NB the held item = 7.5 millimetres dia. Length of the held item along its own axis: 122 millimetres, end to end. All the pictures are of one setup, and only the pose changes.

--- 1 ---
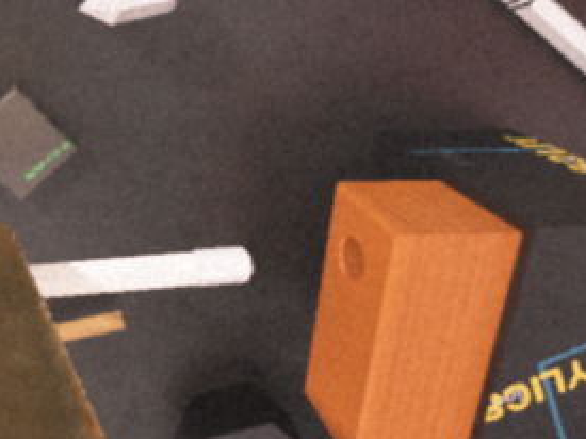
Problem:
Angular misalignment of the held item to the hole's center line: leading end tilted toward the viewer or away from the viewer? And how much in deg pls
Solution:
5° away
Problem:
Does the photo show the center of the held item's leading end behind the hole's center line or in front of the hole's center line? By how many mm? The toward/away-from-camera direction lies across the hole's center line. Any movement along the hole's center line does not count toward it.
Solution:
2.9 mm behind
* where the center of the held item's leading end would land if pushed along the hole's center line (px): (344, 261)

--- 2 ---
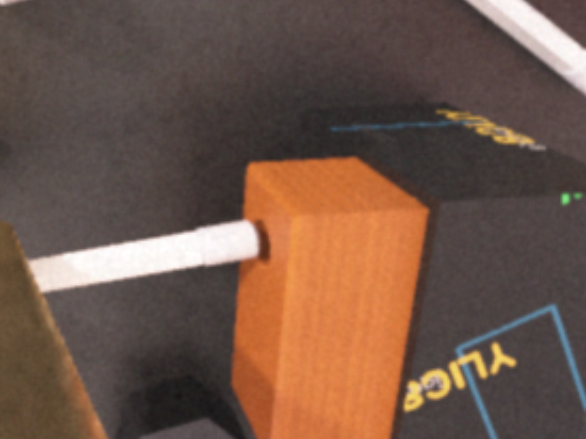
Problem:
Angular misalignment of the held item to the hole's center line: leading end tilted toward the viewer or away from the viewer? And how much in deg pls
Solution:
4° toward
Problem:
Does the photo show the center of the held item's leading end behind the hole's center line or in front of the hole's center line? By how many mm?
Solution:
1.3 mm behind
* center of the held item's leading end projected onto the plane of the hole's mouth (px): (257, 237)
